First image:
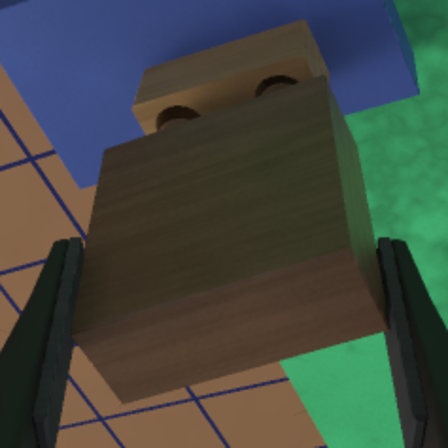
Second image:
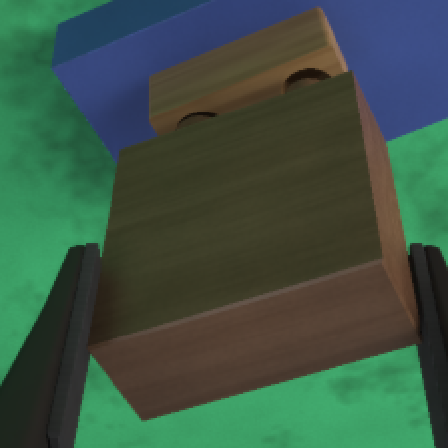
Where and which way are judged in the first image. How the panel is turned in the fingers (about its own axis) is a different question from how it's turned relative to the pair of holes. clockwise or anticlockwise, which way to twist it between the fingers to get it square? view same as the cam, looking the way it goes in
clockwise
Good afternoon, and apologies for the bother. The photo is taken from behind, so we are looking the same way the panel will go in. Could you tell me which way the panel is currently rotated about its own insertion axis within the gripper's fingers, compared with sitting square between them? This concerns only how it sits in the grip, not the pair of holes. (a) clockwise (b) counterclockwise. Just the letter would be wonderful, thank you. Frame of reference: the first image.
b
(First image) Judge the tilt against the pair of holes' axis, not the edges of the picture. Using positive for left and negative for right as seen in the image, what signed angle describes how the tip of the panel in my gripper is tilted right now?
5°
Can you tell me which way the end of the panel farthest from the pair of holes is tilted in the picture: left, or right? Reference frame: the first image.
Right
